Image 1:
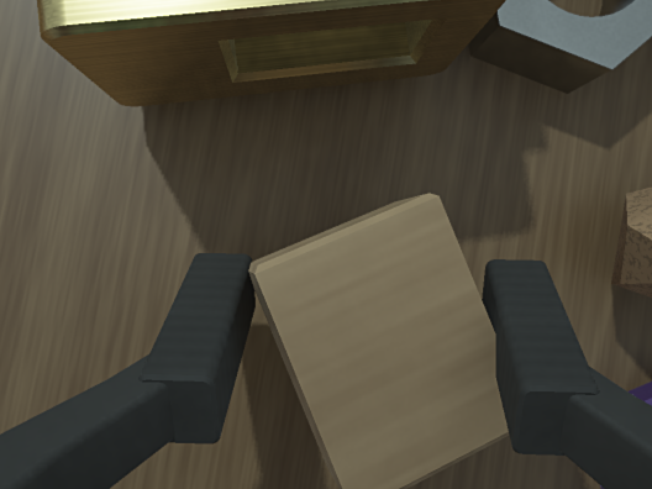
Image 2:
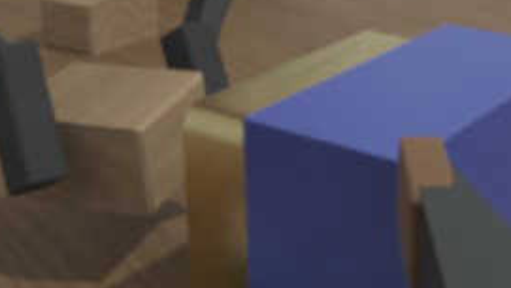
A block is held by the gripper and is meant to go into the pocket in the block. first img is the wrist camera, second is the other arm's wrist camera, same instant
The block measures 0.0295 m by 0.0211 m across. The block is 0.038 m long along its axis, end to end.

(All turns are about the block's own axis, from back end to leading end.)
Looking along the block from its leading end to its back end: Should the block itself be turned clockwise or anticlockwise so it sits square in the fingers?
clockwise
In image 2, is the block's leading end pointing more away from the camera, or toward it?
toward
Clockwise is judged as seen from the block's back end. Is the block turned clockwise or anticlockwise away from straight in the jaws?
clockwise
